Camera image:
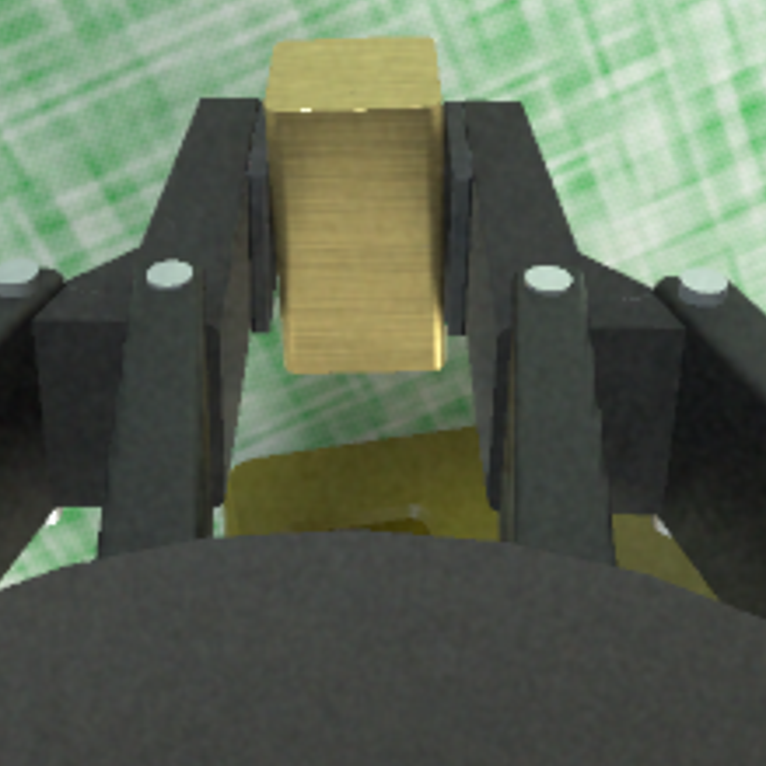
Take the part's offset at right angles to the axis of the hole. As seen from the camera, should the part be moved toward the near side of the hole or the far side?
near
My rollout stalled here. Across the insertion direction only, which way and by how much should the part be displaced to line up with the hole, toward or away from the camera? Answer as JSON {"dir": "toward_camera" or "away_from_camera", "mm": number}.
{"dir": "toward_camera", "mm": 4.5}
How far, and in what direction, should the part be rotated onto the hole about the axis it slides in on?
13 degrees counterclockwise
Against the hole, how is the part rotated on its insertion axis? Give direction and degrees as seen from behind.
Clockwise 13°
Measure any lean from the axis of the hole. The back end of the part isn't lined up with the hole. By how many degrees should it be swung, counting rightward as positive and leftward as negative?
+2°
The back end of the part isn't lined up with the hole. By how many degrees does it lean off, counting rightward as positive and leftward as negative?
-2°
